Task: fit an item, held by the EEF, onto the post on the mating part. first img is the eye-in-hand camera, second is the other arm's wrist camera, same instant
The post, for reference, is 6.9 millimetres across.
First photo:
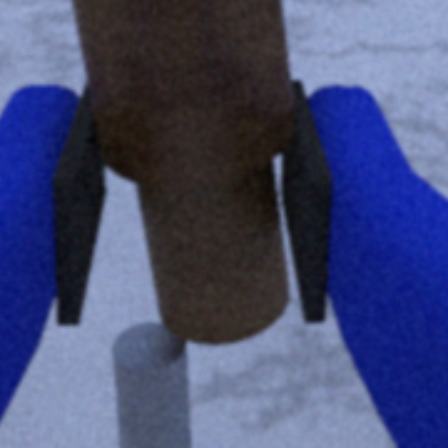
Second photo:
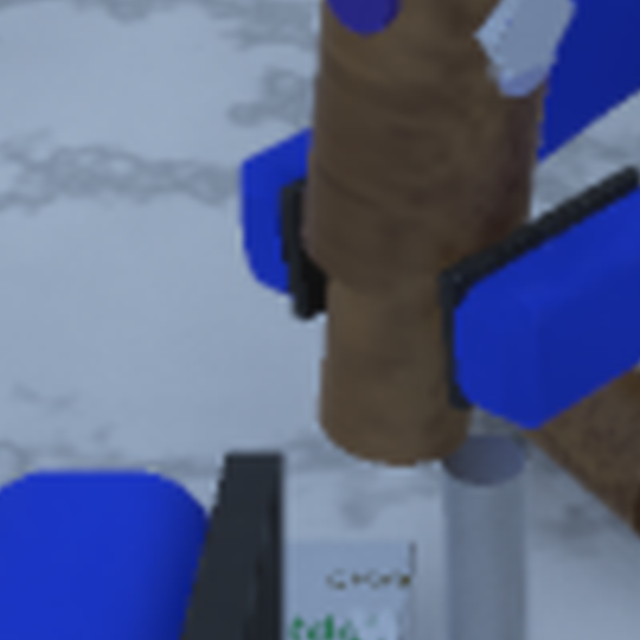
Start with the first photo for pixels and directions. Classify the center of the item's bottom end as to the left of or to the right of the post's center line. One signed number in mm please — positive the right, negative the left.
+7.2

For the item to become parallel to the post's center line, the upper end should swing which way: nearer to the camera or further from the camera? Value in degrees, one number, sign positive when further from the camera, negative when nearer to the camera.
+3

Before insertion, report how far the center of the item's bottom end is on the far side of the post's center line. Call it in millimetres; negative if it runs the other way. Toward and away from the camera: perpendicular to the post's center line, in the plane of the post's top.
+3.0

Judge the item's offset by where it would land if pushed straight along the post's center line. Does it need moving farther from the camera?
No.

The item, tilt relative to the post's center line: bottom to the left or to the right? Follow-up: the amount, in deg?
6 degrees right

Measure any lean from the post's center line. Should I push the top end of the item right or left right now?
Right
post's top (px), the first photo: (149, 345)
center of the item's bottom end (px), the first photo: (224, 300)
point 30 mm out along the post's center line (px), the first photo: (130, 38)
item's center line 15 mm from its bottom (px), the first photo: (203, 163)
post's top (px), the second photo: (484, 459)
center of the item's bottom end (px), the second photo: (394, 418)
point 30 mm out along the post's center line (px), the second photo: (479, 144)
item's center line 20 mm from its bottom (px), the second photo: (416, 217)
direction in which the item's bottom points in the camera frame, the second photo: [-0.13, 0.84, 0.53]
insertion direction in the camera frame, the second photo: [-0.02, 0.86, 0.51]
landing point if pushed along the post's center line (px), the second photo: (395, 439)
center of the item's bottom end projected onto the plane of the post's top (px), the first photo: (225, 318)

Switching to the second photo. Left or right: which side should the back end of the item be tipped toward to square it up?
Left
